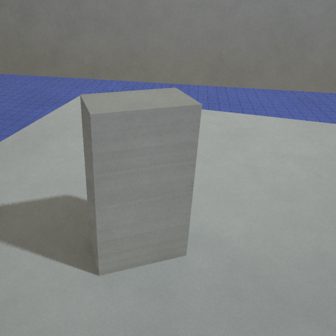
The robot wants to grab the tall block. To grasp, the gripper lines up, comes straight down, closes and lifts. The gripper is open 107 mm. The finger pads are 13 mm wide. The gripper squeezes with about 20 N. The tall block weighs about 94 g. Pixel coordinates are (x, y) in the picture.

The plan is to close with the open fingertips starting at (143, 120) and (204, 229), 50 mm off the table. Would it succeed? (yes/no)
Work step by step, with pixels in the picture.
Way in: clear.
The fingers overlap it by 33 mm from their tips.
Width at the pads: 29 mm
Once gripped, the pads press on it head-on.
Weight: about 94 g
Center of mass: (137, 181), 15 mm horizontally from the middle of where it's gripped
The pads can hold that.
Answer: yes
